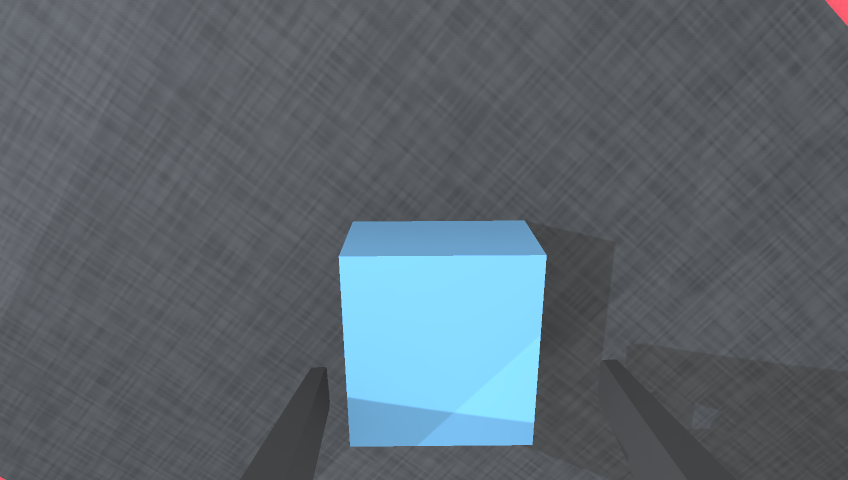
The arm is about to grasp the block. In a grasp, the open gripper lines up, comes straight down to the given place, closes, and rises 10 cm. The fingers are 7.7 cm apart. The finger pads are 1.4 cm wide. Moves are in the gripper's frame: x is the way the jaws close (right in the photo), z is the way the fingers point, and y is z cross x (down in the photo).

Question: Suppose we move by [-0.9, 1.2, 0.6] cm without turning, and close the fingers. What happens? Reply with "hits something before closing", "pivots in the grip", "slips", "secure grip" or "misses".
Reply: secure grip
